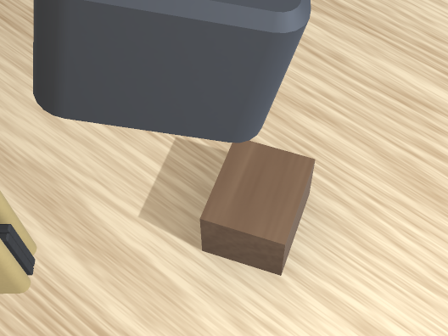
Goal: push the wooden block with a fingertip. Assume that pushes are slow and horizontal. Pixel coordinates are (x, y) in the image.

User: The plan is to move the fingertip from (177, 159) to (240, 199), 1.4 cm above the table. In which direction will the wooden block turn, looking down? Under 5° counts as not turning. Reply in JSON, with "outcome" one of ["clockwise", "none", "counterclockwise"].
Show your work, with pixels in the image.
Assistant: In the image, it goes mostly right.
The center of mass is at (257, 205).
The push's line passes through the center of mass.
Pushing right, through the center of mass, slides it with almost no turn.
Answer: {"outcome": "none"}
